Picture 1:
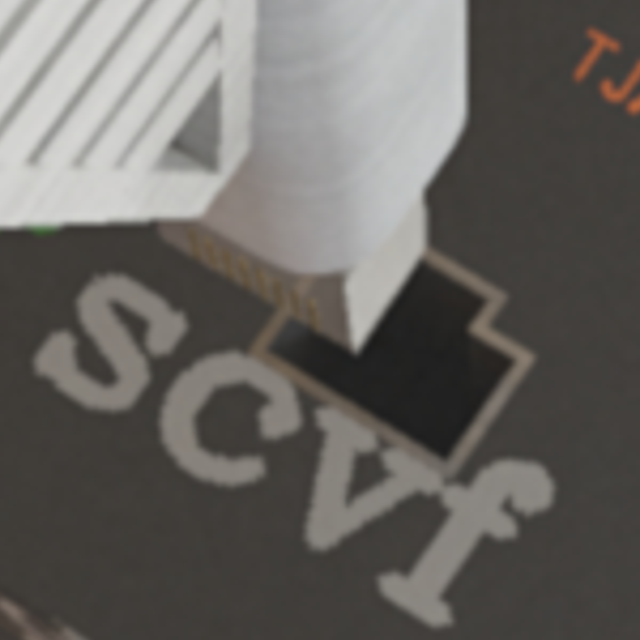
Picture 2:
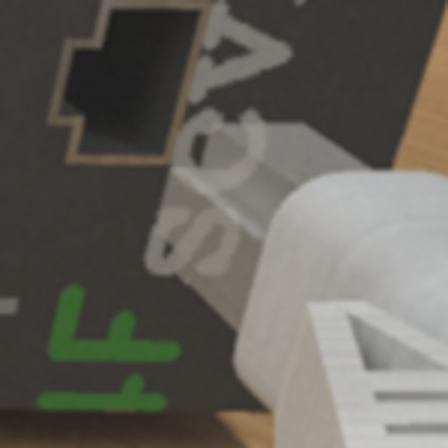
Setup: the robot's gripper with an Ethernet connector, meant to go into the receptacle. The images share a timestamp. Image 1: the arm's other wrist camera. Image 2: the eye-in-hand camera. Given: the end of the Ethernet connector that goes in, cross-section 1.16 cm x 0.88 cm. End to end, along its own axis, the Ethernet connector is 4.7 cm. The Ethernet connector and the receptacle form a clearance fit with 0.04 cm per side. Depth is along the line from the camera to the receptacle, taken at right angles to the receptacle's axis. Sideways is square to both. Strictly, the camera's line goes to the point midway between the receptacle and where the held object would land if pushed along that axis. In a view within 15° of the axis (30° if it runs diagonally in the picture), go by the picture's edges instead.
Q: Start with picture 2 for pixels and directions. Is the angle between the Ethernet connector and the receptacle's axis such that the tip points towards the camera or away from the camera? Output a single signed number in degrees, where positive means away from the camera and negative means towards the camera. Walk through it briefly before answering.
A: Tip at (235, 197)
10 mm back along its center line: (304, 253)
If it were straight, that would be at (304, 253)
The difference has a component of 0.0 px towards the camera
At about 12.35 px/mm, that's 0.0 / 12.35 = 0.0 mm
Its rear end leans asin(0.0 / 10) = 0° that way
Answer: 0
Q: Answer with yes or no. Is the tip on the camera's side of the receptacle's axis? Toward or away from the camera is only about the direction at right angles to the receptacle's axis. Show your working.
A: Picture 2: tip at (235, 197), receptacle at (137, 83)
Picture 1: tip at (293, 244), receptacle at (391, 355)
Let g be the gap along the axis, d the offset away from picture 2's camera, and s the offset downward in picture 2
s ≈ 2.1 mm
In picture 2 it looks 10.8 mm out along the axis: 0.51 g + 0.86 d - 0.01 s = 10.8
In picture 1 it looks -4.4 mm across the axis (right is positive): -0.95 d - 0.31 s = -4.4
Solving: g = 14.6 mm, d = 3.9 mm
Answer: no
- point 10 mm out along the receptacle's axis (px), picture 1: (384, 286)
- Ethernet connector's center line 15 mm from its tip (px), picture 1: (268, 106)
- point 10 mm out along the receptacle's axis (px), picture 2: (193, 125)
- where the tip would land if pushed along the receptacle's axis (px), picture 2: (151, 129)
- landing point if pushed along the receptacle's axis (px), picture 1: (312, 349)
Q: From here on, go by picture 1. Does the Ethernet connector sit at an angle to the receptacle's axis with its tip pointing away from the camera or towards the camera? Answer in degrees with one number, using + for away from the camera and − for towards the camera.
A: 0
